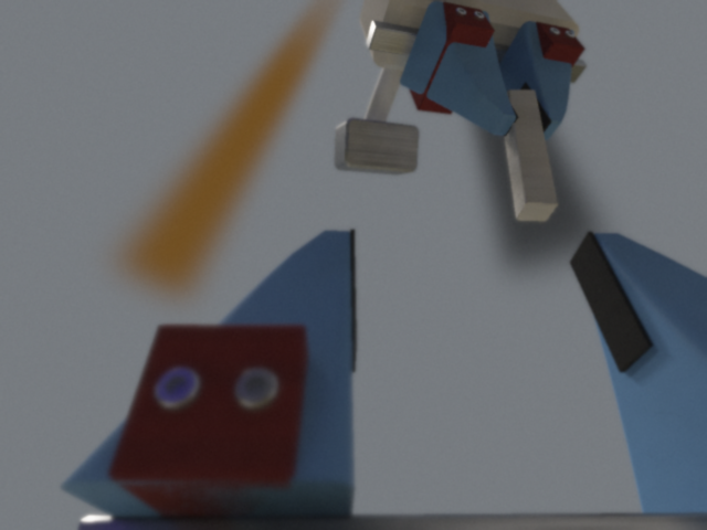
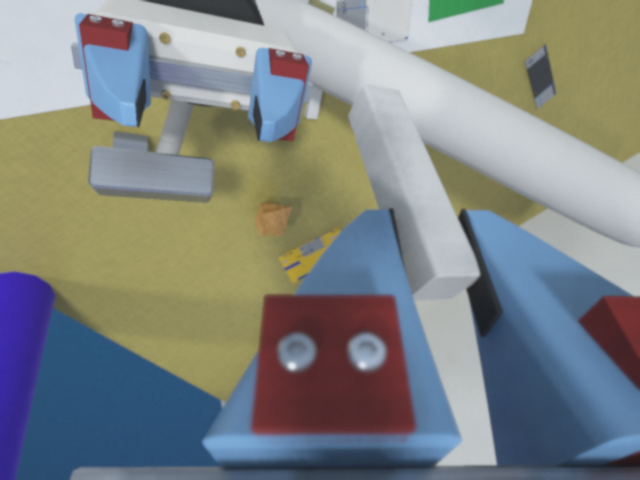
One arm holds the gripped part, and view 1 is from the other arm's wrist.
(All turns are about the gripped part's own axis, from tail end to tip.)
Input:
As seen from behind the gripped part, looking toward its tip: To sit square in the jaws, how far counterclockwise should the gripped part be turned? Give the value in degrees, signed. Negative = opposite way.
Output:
17.5
